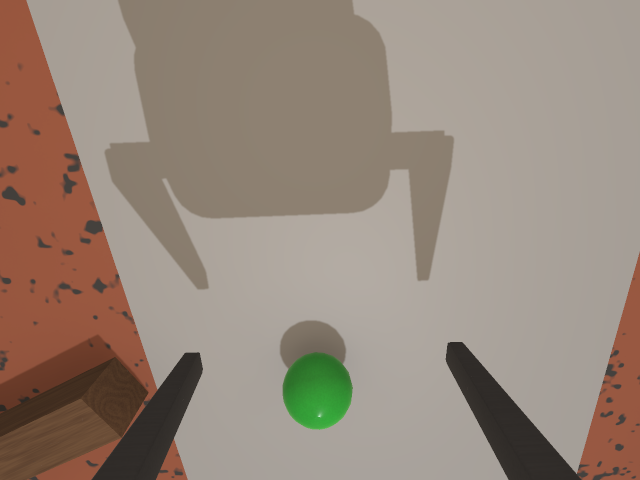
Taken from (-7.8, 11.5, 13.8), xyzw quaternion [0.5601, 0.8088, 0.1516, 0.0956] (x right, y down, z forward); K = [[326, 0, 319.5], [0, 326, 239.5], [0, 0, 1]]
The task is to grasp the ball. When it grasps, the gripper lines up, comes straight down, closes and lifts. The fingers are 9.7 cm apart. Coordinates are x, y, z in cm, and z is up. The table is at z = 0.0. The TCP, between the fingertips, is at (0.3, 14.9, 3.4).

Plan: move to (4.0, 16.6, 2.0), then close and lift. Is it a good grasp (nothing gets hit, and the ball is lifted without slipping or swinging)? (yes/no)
yes

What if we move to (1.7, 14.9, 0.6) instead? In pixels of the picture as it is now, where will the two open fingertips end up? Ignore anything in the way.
(212, 343) and (411, 335)

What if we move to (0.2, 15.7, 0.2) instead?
(240, 318) and (439, 310)

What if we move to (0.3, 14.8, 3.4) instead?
(199, 360) and (444, 350)

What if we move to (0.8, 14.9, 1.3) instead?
(214, 336) and (424, 327)
